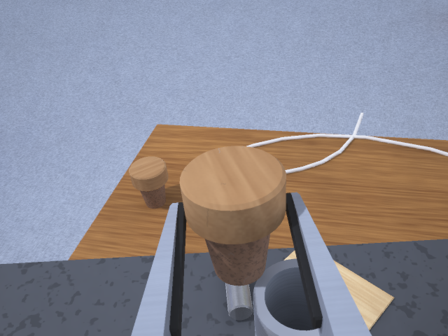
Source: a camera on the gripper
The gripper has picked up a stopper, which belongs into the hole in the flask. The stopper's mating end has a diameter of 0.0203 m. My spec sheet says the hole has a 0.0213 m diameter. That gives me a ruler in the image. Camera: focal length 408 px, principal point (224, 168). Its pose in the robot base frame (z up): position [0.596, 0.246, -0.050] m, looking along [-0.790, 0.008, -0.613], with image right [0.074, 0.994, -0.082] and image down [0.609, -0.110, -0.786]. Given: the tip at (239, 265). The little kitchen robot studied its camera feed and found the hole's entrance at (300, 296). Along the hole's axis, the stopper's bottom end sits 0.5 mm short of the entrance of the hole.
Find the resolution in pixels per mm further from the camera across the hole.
3.0

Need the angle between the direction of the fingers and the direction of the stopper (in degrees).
93°

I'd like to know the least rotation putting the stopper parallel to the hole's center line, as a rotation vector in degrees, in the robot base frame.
[1, 3, 0]

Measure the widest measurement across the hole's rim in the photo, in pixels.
75 px

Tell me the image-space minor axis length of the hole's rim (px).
62 px

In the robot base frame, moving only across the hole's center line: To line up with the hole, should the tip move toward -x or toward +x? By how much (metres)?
+x, 0.014 m

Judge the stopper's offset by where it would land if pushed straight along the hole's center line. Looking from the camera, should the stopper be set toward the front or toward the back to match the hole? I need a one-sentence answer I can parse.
It should be set toward the front.

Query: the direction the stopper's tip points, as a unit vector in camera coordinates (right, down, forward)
[0.08, 0.81, 0.58]

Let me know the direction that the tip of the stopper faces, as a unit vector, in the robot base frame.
[0.05, -0.01, -1.00]

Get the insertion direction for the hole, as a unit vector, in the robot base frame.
[0.00, 0.00, -1.00]

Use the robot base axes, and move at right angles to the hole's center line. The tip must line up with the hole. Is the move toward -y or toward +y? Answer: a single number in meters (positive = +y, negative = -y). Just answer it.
0.017

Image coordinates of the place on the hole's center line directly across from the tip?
(301, 295)

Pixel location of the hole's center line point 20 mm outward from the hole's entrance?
(303, 251)

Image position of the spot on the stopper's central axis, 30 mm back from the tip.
(233, 190)

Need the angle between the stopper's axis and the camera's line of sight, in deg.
41°

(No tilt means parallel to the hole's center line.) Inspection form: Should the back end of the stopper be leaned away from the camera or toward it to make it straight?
The back end should be leaned 3° toward the camera.

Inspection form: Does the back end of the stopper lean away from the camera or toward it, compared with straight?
The back end leans 3° away from the camera.

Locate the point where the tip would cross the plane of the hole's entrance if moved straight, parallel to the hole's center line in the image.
(239, 266)
